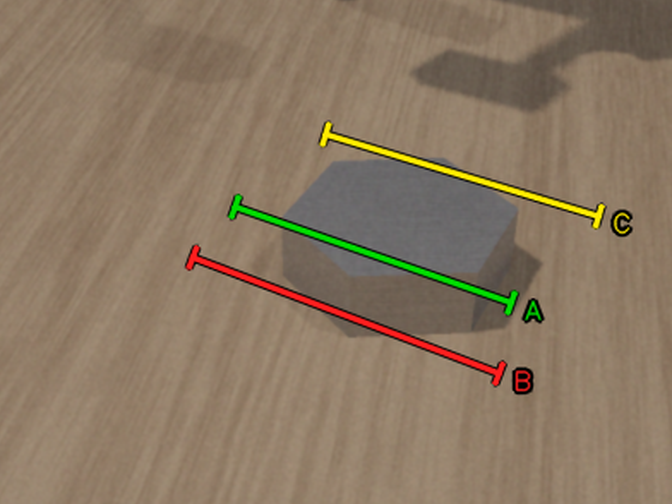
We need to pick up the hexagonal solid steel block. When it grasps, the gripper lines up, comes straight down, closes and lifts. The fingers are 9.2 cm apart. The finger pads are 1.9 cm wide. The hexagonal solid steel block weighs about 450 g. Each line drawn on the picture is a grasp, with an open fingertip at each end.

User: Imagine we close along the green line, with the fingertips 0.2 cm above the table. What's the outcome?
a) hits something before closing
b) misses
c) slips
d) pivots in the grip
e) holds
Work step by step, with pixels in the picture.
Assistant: Open fingertips: [235, 206] and [511, 302]
Way in: clear.
The fingers overlap it by 1.8 cm from their tips.
Width at the pads: 5.7 cm
Once gripped, the pads press on it head-on.
Weight: about 450 g
Center of mass: [398, 242], 0.1 cm horizontally from the middle of where it's gripped
The pads can hold that.
Answer: e
